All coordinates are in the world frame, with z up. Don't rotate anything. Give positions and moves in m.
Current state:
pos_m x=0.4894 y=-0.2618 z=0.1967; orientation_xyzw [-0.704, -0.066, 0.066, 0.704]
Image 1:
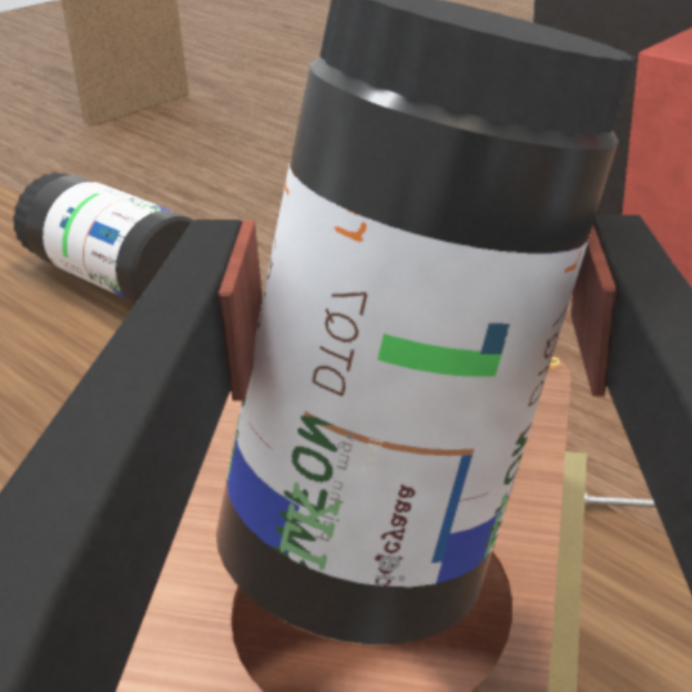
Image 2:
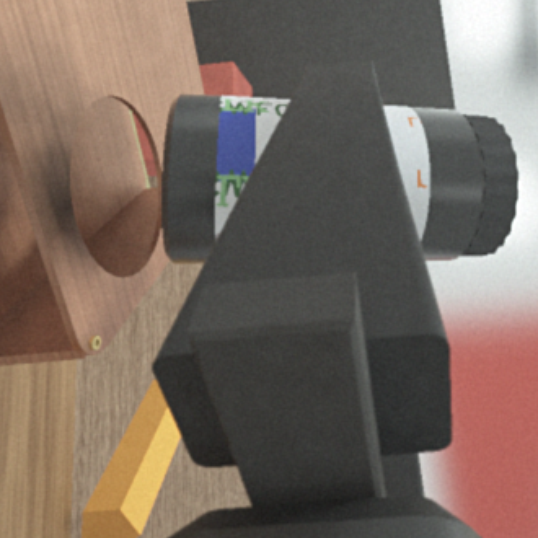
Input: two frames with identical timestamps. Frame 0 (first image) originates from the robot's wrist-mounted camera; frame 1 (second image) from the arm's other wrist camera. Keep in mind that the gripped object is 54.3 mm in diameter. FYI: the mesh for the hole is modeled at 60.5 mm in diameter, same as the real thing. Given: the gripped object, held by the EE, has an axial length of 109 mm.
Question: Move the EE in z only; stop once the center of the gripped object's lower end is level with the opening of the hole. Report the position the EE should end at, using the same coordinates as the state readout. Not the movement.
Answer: x=0.4894 y=-0.2618 z=0.1776
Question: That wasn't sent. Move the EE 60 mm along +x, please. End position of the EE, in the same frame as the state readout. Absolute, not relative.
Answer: x=0.5494 y=-0.2618 z=0.1967
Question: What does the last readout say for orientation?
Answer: [-0.704, -0.066, 0.066, 0.704]
